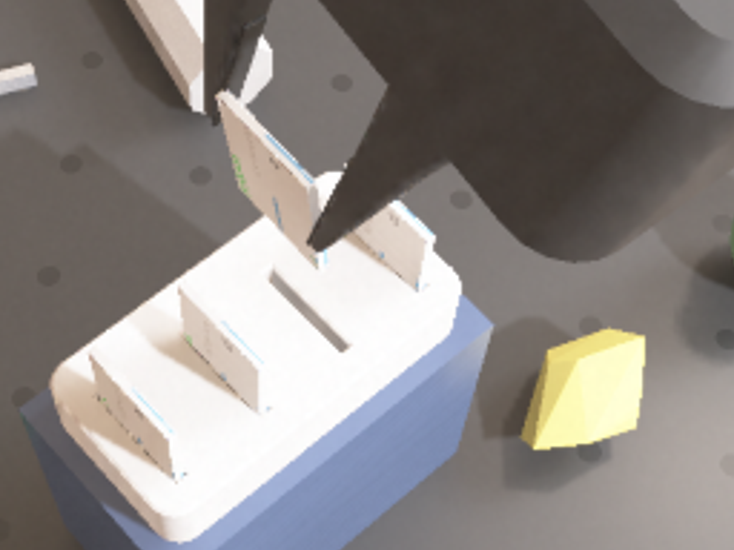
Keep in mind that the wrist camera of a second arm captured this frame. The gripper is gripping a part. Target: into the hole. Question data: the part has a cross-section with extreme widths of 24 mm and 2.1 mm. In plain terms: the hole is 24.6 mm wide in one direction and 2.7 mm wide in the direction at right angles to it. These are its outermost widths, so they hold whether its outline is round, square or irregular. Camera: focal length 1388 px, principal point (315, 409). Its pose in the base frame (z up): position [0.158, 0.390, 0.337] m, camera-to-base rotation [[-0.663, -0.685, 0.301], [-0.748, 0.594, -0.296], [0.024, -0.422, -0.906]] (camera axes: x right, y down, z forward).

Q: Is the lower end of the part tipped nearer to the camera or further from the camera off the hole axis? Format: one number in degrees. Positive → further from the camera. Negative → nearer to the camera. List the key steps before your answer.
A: If it were straight, the part would be seen about 32° from end-on
It's seen about 28° from end-on
Its tail end leans 32 - 28 = 4° nearer to the camera, so its lower end points further from the camera
Answer: +4
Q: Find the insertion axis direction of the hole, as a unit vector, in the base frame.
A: [0.00, 0.00, -1.00]
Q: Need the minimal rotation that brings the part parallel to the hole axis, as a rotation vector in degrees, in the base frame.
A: [7, 0, 0]
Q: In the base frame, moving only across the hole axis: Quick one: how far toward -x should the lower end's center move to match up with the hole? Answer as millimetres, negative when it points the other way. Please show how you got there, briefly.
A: Move to the right ≈ 4.7 mm, along [-0.67, -0.74, 0.00]
Move further from the camera ≈ -0.5 mm, along [0.74, -0.67, 0.00]
x: 4.7 × -0.67 + -0.5 × 0.74 = -3.5 mm
Answer: +3.5
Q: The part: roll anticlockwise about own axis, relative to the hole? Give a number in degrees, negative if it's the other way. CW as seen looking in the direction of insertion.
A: -2
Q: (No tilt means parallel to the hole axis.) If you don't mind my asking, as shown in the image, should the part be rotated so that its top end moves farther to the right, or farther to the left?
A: Its top end should move 5° farther to the right.
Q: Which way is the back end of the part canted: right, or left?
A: It's canted left.
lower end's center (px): (283, 227)
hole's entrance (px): (305, 308)
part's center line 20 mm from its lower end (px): (272, 174)
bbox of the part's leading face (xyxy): [239, 181, 329, 274]
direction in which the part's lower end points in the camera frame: [0.07, 0.34, 0.94]
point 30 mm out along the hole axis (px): (308, 230)
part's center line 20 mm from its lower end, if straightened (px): (283, 165)
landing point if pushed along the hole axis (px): (283, 306)
